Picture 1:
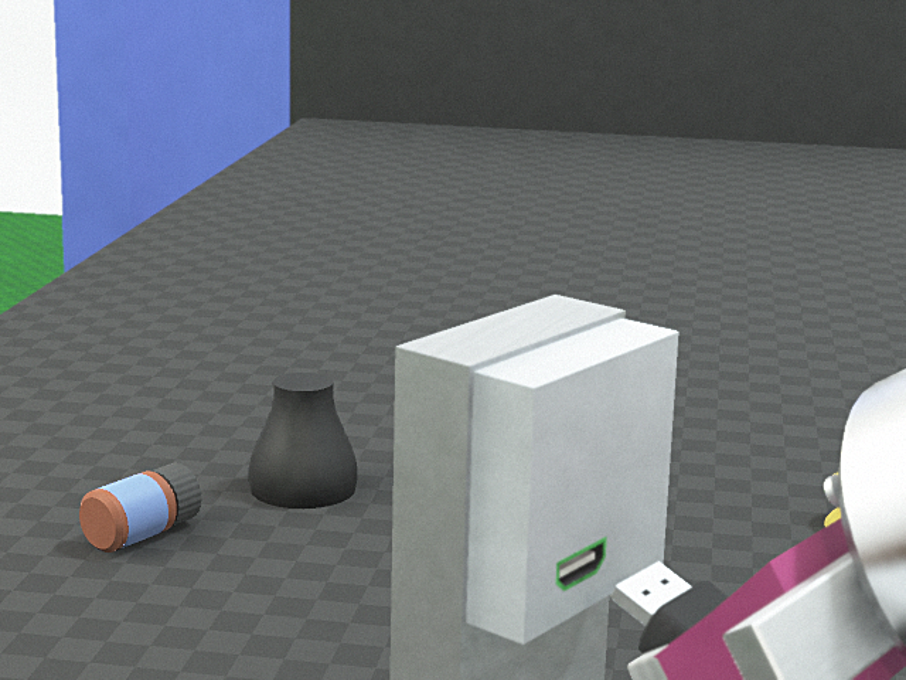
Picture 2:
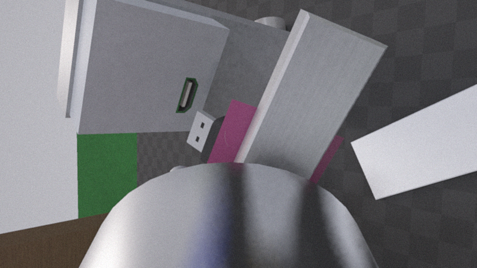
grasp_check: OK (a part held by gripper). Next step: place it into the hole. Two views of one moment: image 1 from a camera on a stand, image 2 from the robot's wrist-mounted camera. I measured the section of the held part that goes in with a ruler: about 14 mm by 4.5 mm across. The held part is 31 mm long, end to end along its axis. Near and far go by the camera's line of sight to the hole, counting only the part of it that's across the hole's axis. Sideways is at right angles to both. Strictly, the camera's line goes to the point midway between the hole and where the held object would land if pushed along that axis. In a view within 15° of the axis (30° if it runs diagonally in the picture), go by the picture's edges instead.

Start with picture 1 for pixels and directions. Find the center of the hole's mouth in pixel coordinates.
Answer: (581,565)

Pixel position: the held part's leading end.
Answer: (632,582)

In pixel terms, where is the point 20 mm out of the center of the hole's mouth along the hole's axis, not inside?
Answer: (673,596)

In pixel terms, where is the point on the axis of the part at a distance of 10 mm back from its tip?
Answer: (675,616)

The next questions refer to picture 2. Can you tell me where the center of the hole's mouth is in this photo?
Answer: (187,95)

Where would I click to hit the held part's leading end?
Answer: (195,125)

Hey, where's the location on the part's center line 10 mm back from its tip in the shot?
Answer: (215,138)

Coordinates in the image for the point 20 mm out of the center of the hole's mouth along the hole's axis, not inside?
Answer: (212,121)

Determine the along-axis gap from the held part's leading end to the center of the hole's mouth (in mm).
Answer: 14.4 mm

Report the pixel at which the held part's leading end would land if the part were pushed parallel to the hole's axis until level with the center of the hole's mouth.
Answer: (178,106)

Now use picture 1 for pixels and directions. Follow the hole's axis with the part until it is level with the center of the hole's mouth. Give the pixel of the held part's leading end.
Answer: (566,560)

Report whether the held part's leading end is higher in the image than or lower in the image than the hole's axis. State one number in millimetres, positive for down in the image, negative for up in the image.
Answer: -0.1

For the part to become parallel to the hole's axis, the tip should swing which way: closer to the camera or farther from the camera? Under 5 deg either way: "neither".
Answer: Farther

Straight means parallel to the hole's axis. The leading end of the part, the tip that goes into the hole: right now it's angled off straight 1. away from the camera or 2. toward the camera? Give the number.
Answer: 2

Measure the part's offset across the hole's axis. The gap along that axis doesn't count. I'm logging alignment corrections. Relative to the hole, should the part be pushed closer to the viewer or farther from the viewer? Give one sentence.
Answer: It should be pushed farther from the viewer.

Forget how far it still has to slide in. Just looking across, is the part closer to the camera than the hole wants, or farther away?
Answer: closer

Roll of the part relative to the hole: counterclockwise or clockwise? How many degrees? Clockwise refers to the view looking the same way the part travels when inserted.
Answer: Clockwise, 1 deg

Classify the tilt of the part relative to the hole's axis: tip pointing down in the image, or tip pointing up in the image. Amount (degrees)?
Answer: Up, 19 deg

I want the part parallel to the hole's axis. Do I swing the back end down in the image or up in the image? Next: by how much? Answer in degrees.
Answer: Up, 19 deg

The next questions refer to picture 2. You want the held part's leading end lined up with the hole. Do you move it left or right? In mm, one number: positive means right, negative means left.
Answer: +5.7

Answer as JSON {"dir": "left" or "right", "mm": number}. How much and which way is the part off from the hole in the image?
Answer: {"dir": "left", "mm": 5.7}
